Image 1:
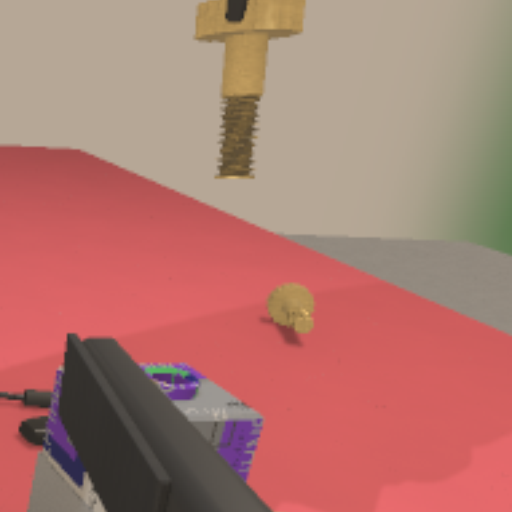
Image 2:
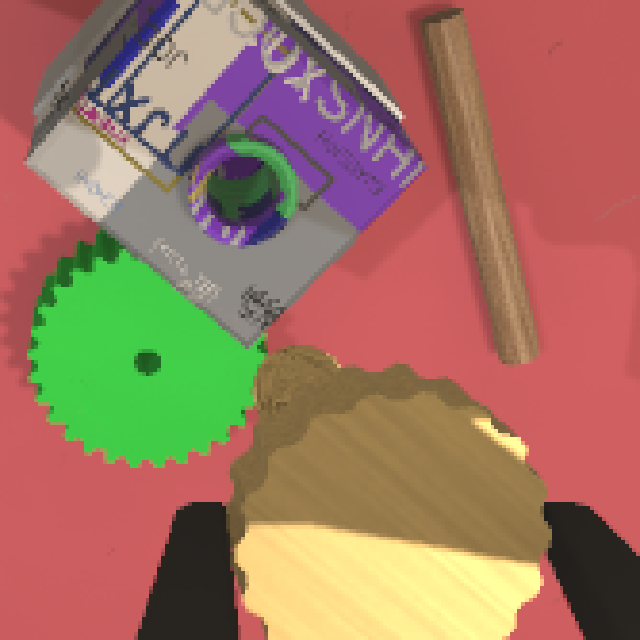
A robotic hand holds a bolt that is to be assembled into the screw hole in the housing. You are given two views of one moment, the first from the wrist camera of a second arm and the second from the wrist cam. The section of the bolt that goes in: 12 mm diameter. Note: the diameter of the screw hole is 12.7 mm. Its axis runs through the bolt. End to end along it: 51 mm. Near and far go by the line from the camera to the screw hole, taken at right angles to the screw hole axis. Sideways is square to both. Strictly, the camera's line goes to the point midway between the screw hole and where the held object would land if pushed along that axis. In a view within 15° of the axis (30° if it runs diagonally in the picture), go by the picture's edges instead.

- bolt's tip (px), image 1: (234, 178)
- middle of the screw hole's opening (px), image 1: (171, 376)
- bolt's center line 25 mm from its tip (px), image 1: (241, 93)
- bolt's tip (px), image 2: (297, 388)
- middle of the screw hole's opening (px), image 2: (243, 195)
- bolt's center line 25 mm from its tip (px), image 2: (337, 453)
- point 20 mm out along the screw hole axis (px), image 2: (250, 235)
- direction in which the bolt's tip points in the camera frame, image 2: [-0.08, -0.31, 0.95]
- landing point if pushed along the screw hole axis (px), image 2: (261, 216)
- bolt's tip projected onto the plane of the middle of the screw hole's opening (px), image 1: (185, 376)

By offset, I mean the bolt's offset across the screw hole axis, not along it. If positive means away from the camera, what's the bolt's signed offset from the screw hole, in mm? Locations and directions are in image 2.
+4 mm

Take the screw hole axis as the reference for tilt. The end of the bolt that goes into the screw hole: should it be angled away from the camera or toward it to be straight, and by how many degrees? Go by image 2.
Toward the camera, 8°

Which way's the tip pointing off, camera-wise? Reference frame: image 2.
Away from the camera.

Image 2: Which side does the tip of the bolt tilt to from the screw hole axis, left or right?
left

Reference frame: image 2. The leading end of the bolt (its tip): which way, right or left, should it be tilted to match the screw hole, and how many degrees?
Right, 6°

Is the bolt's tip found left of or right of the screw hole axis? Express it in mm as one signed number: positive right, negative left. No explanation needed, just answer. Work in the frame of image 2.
2

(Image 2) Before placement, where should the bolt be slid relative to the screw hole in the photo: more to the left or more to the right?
It should be slid more to the left.

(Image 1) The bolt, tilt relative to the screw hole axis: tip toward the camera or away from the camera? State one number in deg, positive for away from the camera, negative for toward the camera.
-6

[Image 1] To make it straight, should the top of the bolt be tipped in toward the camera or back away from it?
It should be tipped 6 degrees in toward the camera.

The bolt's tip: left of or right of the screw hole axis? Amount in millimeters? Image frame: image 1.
4 mm right

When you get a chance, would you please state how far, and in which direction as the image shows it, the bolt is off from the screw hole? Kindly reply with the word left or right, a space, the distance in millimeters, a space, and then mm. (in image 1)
right 4 mm
